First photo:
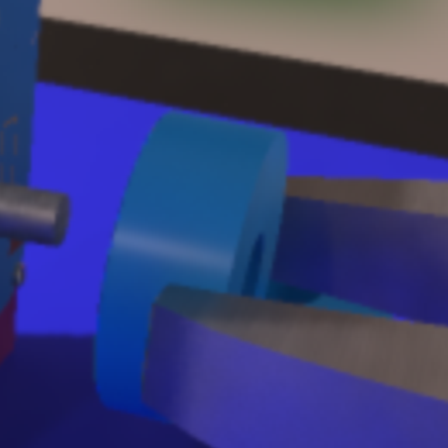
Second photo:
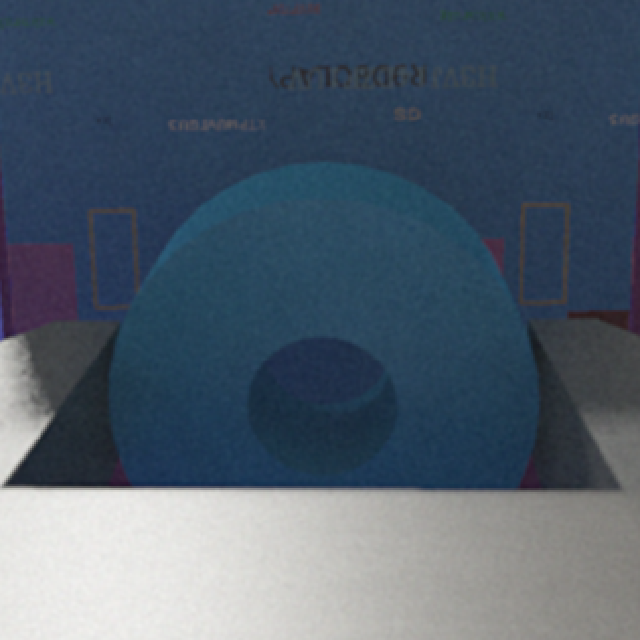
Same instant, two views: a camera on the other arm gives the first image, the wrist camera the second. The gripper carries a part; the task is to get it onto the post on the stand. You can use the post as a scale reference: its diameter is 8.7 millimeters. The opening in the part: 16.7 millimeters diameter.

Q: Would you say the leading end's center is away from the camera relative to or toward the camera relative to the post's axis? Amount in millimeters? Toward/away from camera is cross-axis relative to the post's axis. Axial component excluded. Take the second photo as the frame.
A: 5 mm away
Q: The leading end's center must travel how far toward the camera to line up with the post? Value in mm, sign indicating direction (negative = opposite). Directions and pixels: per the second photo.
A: 5
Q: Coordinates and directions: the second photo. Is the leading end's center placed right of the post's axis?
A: yes
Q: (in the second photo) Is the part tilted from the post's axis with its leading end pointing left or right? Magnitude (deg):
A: 1.5 deg right
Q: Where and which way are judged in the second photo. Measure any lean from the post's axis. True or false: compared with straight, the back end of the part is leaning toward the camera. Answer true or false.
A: false
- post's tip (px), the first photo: [62, 220]
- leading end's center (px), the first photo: [142, 260]
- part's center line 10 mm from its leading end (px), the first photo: [203, 274]
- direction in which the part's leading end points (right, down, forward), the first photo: [-0.94, -0.22, 0.26]
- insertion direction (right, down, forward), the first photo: [-0.95, -0.18, 0.25]
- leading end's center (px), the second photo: [326, 344]
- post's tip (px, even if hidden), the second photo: [305, 273]
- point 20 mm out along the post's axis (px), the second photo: [301, 324]
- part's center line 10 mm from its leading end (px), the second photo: [324, 378]
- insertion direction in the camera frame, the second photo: [0.01, -0.19, 0.98]
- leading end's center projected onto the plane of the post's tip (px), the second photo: [326, 310]
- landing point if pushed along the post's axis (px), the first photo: [65, 246]
